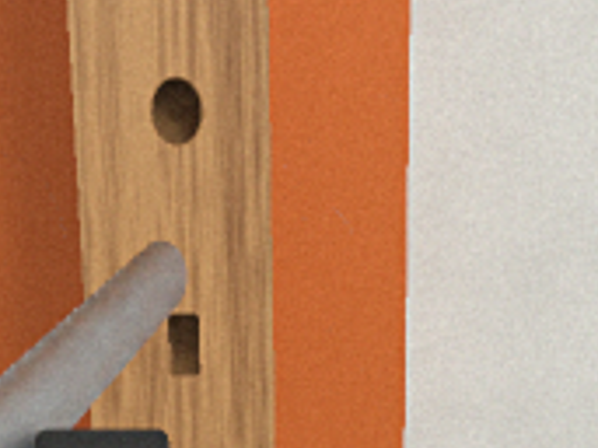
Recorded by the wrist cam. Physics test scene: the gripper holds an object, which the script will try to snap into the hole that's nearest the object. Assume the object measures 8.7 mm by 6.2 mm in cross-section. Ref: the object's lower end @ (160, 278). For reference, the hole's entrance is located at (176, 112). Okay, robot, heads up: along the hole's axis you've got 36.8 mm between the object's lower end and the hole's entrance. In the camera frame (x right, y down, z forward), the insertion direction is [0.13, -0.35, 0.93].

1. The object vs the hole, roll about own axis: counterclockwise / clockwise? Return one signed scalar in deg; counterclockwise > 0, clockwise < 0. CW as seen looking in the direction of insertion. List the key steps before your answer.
Across its tip, its midline runs from (133, 275) to (186, 280)
Matched to the hole, that would run from (133, 277) to (186, 278)
So it's rolled about 5° clockwise
So: -5
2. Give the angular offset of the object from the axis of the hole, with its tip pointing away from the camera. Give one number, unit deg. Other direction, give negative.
8
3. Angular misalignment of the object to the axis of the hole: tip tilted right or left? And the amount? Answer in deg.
Right, 10°
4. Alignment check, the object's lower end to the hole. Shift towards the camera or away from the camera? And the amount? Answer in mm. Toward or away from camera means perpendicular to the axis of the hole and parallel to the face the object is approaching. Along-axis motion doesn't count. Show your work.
Tip at (160, 278), hole at (176, 112)
Gap along the axis ≈ 36.8 mm
Pushed straight in, it lands at (171, 182)
Its miss has a component of 70.2 px away from the camera
Scale that way ≈ 7.28 px/mm
Offset = 70.2 / 7.28 = 9.6 mm
So: Towards, 9.6 mm
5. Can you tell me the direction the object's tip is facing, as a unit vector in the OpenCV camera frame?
[0.28, -0.20, 0.94]
